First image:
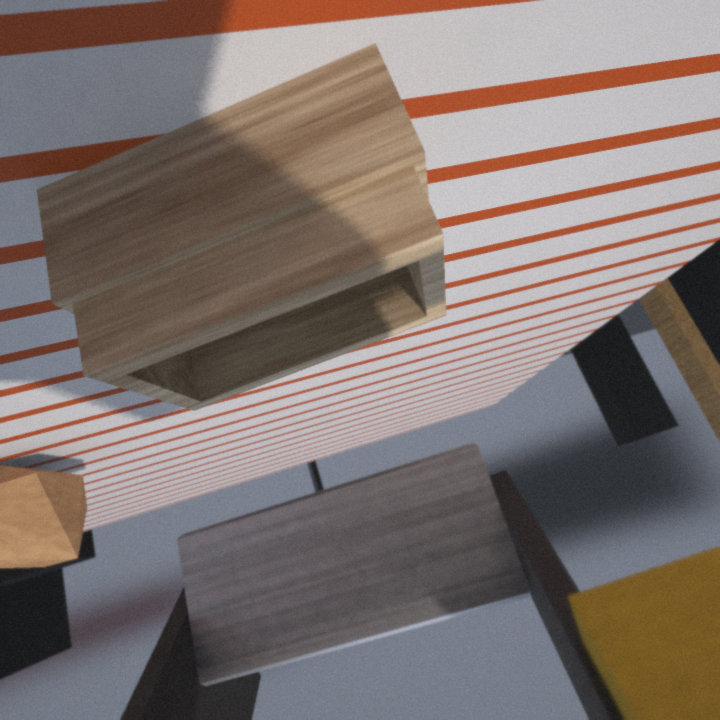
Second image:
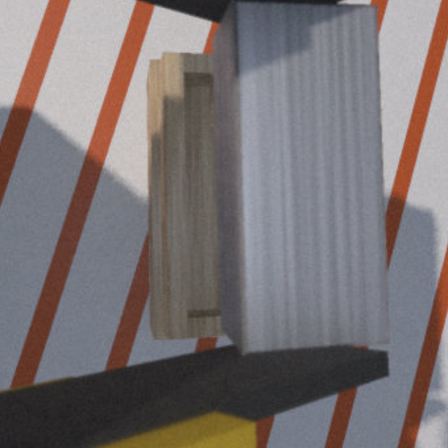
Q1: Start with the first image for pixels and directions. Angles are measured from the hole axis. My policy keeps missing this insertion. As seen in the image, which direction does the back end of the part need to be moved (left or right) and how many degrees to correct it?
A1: Right, 2 degrees
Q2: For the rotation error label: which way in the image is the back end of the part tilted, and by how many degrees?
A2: Left, 2°
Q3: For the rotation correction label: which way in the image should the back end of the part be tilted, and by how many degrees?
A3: Right, 2°
